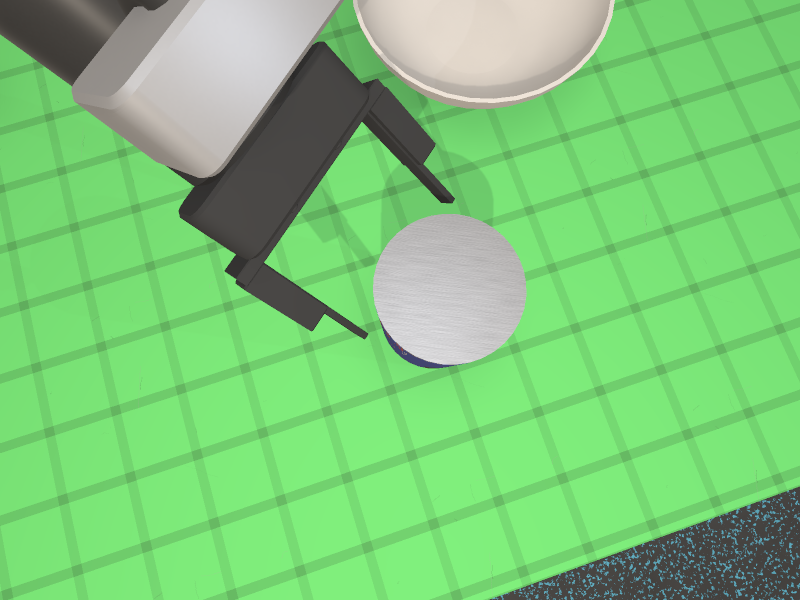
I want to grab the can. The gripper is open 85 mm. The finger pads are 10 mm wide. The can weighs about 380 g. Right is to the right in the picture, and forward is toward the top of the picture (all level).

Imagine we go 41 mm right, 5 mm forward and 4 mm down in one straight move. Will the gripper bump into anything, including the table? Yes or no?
Yes
